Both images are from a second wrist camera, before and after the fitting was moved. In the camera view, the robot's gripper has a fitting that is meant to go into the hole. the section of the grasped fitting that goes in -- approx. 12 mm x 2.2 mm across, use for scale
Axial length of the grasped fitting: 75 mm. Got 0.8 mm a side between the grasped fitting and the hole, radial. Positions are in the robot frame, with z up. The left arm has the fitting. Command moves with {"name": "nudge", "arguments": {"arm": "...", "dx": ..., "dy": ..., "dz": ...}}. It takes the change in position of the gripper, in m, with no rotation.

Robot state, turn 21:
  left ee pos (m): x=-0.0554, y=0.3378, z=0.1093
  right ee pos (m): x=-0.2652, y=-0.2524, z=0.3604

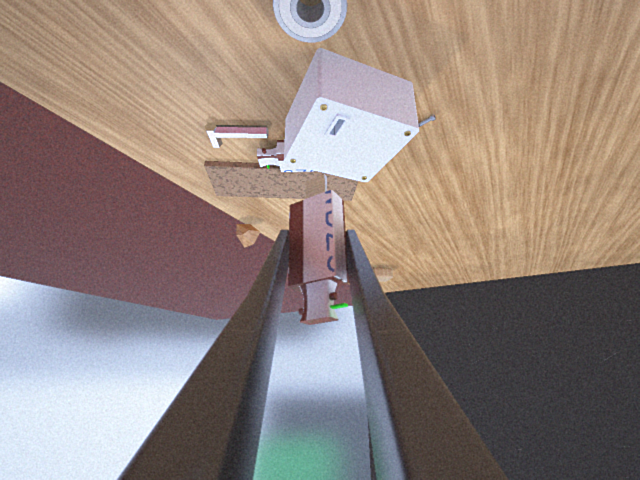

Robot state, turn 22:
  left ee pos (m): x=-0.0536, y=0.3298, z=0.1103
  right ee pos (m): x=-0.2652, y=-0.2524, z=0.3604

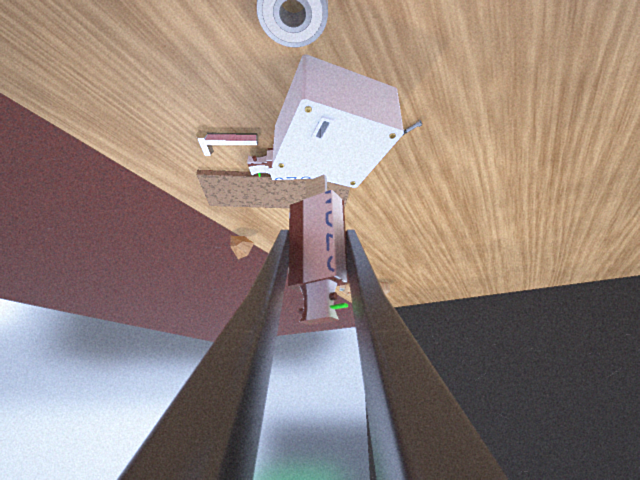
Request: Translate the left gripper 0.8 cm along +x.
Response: {"name": "nudge", "arguments": {"arm": "left", "dx": 0.0080, "dy": 0.0000, "dz": 0.0000}}
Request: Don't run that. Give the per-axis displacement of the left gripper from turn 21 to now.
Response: x=0.0018, y=-0.0080, z=0.0010
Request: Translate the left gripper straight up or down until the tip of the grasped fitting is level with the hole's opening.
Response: {"name": "nudge", "arguments": {"arm": "left", "dx": 0.0000, "dy": 0.0000, "dz": -0.0362}}
